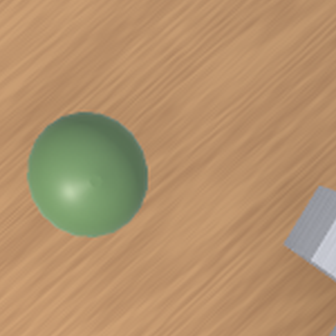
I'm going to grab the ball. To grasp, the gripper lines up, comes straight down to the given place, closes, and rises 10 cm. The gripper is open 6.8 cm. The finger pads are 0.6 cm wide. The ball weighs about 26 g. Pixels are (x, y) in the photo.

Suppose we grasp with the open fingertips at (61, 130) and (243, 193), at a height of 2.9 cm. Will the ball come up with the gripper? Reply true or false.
false
